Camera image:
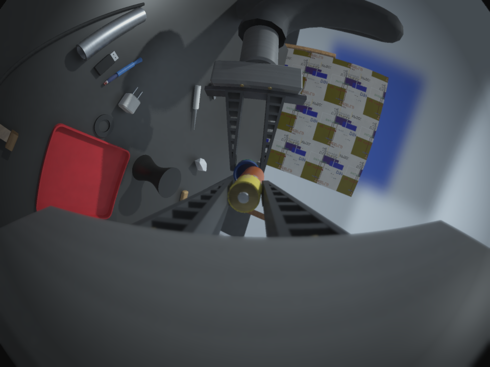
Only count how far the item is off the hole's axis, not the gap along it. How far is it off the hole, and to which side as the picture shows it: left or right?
7.7 mm to the right
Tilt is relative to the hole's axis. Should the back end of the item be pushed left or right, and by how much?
Right, 5°
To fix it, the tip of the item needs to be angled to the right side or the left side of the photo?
It needs to be angled to the left side.
